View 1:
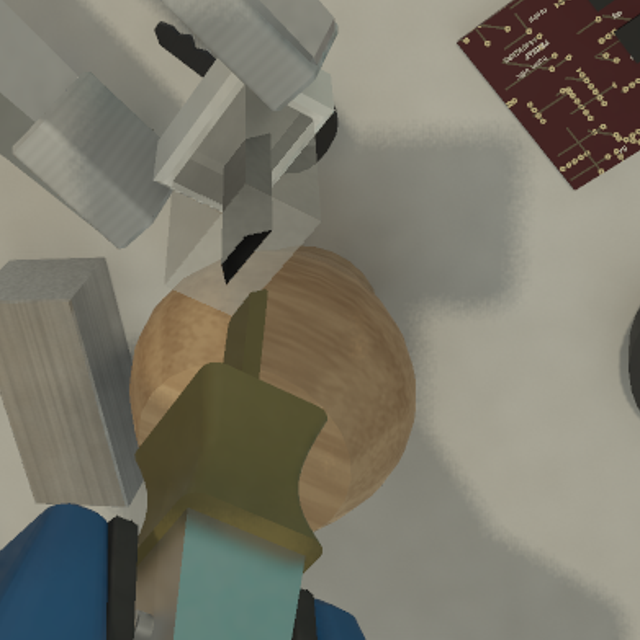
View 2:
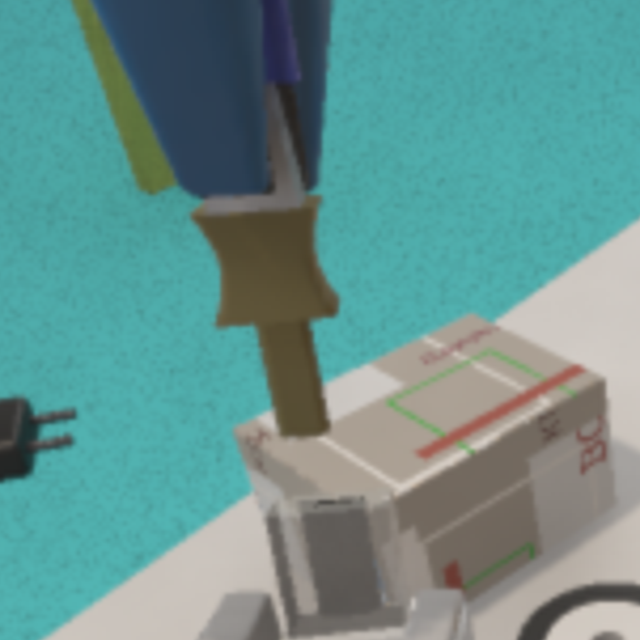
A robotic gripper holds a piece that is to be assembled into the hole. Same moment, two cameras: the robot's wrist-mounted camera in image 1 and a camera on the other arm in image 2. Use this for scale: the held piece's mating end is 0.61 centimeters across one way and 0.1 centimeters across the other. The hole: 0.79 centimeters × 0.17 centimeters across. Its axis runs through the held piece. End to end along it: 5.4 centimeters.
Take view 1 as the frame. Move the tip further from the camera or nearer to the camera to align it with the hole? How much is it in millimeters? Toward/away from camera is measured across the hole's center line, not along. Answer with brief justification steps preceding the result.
View 1: tip at (245, 307), hole at (241, 254)
View 2: tip at (305, 436), hole at (330, 501)
Let g be the gap along the axis, d the offset away from view 1's camera, and s the offset to the right in view 1
s ≈ 0.4 mm
In view 1 it looks 4.4 mm out along the axis: 0.66 g + 0.75 d = 4.4
In view 2 it looks 8.1 mm out along the axis: 0.96 g + 0.1 d + 0.25 s = 8.1
Solving: g = 8.5 mm, d = -1.6 mm
=> further, 1.6 mm

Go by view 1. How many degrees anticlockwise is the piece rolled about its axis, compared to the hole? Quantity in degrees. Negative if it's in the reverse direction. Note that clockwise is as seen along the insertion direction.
3

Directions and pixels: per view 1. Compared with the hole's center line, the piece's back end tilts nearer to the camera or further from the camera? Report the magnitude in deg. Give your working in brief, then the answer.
If it were straight, the piece would be seen about 44° from end-on
It's seen about 41° from end-on
Its back end leans 44 - 41 = 3° nearer to the camera, so its tip points further from the camera
=> nearer, 3°

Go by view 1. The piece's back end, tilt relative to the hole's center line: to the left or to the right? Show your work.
Tip at (245, 307)
30 mm back along its center line: (206, 616)
If it were straight, that would be at (244, 630)
The difference has a component of 37.5 px to the left
At about 15.72 px/mm, that's 37.5 / 15.72 = 2.4 mm
Its back end leans asin(2.4 / 30) = 5° that way, so its tip points to the right
=> left
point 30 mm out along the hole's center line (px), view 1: (239, 533)
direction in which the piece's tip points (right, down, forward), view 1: [0.05, -0.61, 0.79]
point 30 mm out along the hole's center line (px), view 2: (284, 247)
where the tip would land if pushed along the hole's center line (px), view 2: (317, 504)
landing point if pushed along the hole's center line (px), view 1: (245, 241)
